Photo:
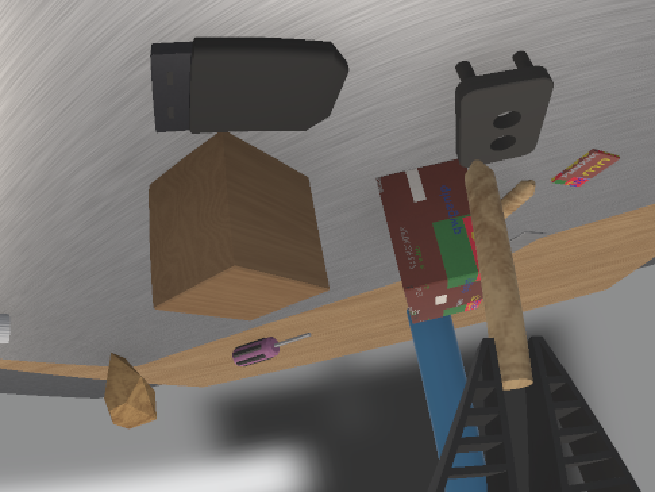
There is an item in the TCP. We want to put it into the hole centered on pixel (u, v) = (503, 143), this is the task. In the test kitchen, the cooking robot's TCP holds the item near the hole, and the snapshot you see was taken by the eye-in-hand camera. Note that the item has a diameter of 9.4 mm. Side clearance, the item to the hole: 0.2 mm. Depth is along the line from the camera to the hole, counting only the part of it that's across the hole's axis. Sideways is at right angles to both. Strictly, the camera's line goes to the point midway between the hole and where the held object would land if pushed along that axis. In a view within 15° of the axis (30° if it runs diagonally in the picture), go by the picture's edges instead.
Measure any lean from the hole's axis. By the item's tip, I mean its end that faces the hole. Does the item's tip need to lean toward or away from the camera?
It needs to lean toward the camera.
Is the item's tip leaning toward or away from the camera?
It's leaning away from the camera.
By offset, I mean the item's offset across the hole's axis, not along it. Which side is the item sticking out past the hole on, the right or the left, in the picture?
left
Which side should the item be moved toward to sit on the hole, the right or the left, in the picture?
right
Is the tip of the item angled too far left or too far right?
Too far right
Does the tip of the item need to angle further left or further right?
Further left
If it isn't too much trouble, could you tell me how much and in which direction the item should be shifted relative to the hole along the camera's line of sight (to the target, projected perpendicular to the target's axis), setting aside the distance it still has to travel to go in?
15 mm away from the camera
